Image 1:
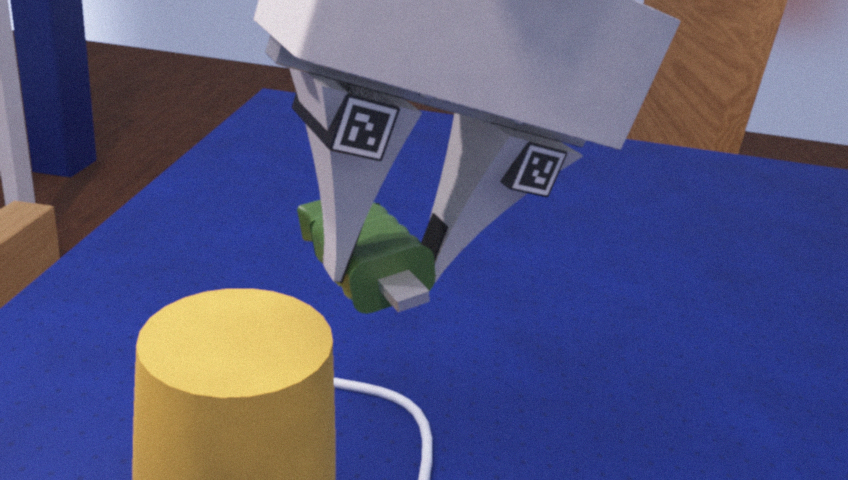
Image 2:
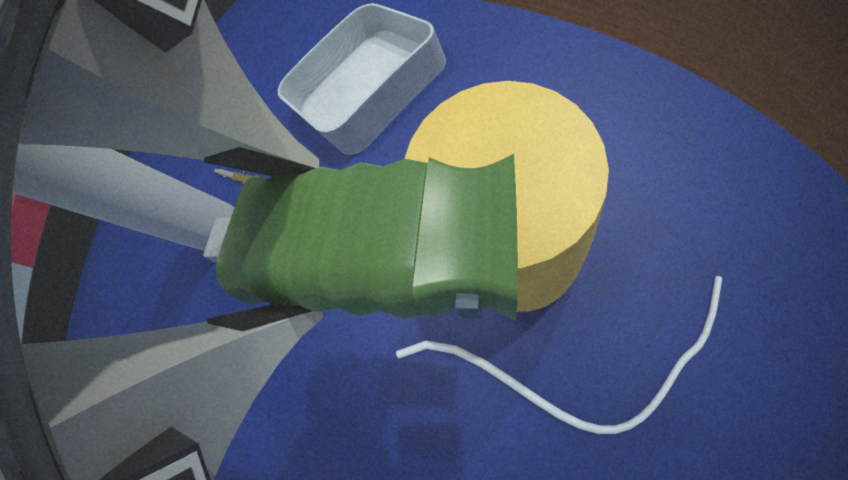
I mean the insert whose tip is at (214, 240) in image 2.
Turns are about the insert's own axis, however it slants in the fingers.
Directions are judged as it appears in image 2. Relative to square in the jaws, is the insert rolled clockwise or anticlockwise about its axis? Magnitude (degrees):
26° clockwise

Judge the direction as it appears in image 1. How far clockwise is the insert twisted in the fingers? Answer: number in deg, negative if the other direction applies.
-26

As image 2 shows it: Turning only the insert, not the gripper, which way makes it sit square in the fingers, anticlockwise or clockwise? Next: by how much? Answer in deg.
26° anticlockwise

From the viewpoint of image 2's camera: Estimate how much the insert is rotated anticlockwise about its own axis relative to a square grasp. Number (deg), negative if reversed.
-26
